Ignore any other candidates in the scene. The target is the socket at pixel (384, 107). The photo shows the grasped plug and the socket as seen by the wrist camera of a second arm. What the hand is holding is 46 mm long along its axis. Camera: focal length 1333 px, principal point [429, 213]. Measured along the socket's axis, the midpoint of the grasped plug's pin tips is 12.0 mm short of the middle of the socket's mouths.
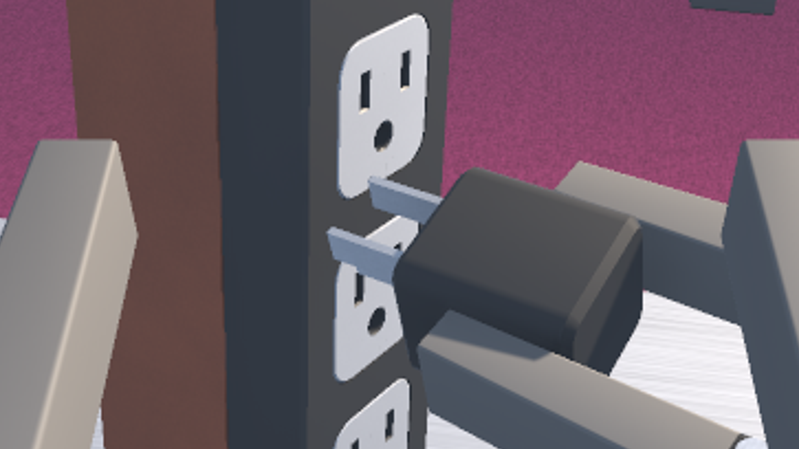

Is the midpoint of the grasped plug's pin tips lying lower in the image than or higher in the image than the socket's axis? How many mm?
23 mm lower
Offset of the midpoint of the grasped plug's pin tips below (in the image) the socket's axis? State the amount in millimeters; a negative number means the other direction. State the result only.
23
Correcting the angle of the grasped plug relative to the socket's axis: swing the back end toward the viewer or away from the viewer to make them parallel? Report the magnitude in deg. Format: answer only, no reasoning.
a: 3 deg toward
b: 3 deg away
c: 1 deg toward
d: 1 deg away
a
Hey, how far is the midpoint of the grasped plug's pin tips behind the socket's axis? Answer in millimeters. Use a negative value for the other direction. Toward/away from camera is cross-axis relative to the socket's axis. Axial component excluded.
-15
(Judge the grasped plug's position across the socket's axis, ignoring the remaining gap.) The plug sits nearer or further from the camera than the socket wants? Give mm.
Nearer, 15 mm.
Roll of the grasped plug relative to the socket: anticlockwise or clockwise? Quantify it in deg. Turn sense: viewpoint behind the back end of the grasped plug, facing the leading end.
20 deg anticlockwise
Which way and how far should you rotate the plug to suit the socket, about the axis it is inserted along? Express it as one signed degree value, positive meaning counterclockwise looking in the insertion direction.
-20°
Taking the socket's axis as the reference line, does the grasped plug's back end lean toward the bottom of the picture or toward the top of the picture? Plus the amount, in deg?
1 deg up
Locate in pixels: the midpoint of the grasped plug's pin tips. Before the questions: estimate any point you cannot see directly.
[356, 236]
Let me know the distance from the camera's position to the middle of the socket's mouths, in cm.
24.4 cm
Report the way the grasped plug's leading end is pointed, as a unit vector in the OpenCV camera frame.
[-0.86, -0.29, 0.42]
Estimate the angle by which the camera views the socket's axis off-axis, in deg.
59
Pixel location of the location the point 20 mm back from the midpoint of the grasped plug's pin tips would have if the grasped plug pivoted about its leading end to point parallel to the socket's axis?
[457, 274]
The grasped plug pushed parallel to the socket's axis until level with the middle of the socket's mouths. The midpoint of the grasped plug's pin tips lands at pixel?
[299, 215]
